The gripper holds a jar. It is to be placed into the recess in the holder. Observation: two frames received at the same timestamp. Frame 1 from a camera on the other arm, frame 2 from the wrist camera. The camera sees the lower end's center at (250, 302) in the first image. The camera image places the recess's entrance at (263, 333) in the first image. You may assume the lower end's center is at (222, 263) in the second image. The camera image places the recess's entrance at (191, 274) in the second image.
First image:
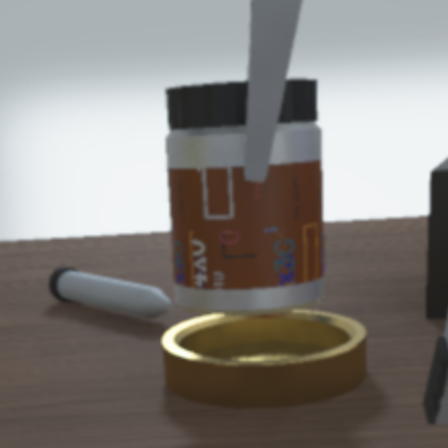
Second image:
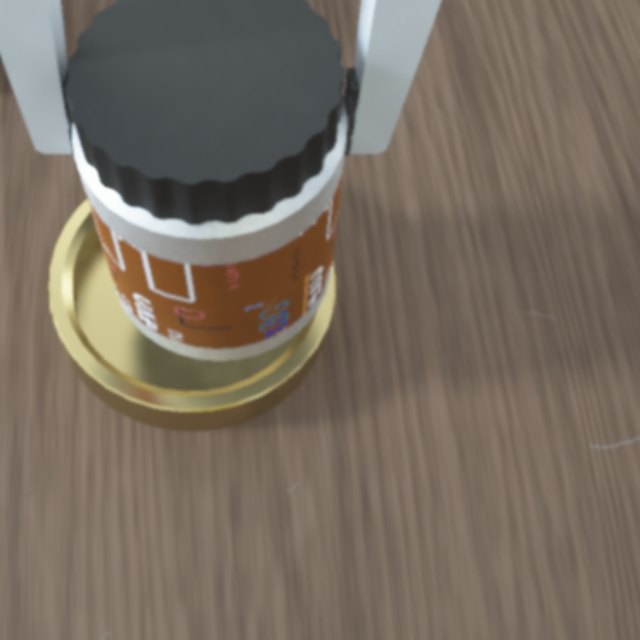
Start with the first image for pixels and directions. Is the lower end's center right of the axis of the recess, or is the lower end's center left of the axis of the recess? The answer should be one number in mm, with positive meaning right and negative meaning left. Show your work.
Lower end at (250, 302), recess at (263, 333)
Gap along the axis ≈ 12.7 mm
Pushed straight in, it lands at (251, 339)
Its miss has a component of 12.3 px left
Scale that way ≈ 3.02 px/mm
Offset = 12.3 / 3.02 = 4.1 mm
Answer: -4.1
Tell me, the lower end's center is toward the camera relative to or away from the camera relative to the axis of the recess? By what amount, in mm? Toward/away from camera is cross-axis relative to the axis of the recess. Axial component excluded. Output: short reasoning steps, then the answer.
The first image: lower end at (250, 302), recess at (263, 333)
The second image: lower end at (222, 263), recess at (191, 274)
Let g be the gap along the axis, d the offset away from the first image's camera, and s the offset to the right in the first image
s ≈ -4.1 mm
In the first image it looks 10.4 mm out along the axis: 0.96 g + 0.26 d = 10.4
In the second image it looks 6.8 mm across the axis (right is positive): -1.0 d + 0.05 s = 6.8
Solving: g = 12.7 mm, d = -7.0 mm
Answer: toward, 7.0 mm
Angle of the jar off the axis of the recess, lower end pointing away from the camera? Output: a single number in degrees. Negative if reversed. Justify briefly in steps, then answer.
If it were straight, the jar would be seen about 77° from end-on
It's seen about 80° from end-on
Its tail end leans 80 - 77 = 3° away from the camera, so its lower end points toward the camera
Answer: -3
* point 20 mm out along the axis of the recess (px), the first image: (261, 274)
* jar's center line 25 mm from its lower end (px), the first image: (246, 223)
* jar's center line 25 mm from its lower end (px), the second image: (216, 203)
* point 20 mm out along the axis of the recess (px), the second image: (190, 231)
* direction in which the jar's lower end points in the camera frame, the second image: [0.05, 0.57, 0.82]
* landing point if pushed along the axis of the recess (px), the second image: (221, 289)
